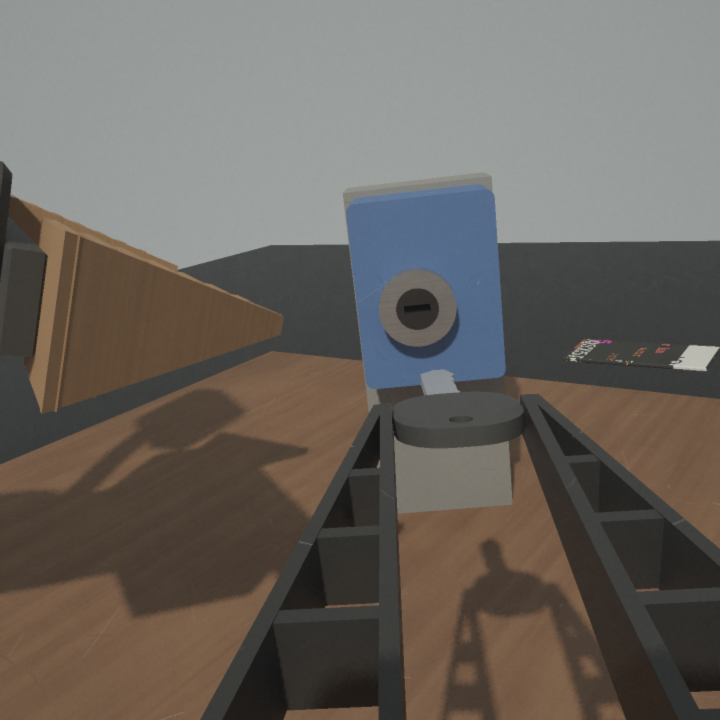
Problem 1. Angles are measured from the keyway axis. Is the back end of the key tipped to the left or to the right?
right

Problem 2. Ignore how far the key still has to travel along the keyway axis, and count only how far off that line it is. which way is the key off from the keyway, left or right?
right

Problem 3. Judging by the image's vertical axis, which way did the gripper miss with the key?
Up

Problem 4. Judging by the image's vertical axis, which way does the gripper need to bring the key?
Down

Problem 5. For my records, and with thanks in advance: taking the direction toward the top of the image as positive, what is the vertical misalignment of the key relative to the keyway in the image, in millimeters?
+5.6 mm

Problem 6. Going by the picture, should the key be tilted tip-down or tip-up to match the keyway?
tip-up

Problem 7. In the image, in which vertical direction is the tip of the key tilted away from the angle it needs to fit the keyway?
Down

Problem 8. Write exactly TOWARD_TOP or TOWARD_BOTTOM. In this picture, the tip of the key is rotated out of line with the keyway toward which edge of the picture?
TOWARD_BOTTOM
